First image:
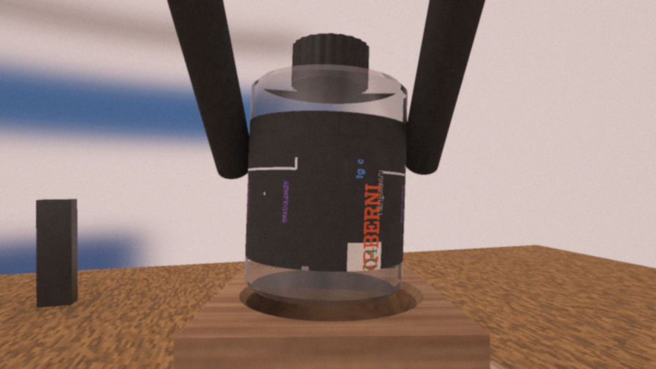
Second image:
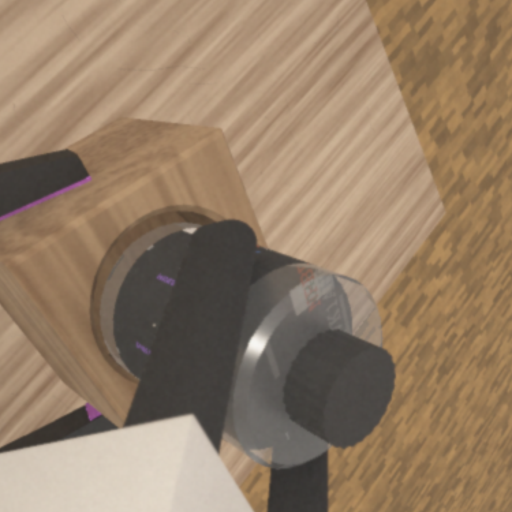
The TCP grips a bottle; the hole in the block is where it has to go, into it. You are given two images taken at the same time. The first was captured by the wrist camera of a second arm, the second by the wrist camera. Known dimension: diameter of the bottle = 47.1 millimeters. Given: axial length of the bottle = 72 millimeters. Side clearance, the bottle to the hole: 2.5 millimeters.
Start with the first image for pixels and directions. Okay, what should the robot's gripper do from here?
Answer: Shift the bottle 2.5 mm right and 3.4 mm away from the camera. Then push it straight in.
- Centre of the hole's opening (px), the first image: [331, 291]
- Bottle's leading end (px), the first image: [323, 284]
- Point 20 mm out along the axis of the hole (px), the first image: [331, 227]
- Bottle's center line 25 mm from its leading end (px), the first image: [325, 202]
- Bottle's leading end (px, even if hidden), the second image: [174, 302]
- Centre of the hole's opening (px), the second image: [181, 300]
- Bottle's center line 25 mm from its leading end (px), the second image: [227, 329]
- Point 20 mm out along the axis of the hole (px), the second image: [221, 318]
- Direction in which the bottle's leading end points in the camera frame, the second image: [-0.72, -0.33, 0.61]
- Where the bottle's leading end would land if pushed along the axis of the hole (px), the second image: [169, 300]
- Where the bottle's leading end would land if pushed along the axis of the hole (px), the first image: [323, 294]

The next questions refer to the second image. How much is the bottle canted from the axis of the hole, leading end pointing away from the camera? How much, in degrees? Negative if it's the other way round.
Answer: -1

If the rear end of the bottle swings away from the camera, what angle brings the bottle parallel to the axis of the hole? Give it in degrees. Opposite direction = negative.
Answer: -1

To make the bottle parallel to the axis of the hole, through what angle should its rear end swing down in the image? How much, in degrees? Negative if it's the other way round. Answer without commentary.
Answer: -1

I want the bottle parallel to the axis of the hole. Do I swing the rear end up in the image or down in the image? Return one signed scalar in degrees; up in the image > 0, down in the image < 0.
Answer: 1

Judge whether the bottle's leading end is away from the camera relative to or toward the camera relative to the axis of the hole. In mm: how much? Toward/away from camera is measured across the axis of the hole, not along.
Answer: 3.9 mm toward
